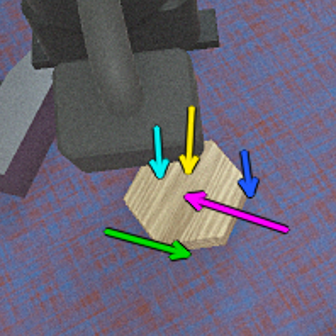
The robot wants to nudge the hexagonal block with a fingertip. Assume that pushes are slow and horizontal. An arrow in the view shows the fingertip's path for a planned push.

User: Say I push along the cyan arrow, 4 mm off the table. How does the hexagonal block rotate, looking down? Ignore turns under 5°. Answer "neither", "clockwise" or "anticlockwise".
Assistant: anticlockwise
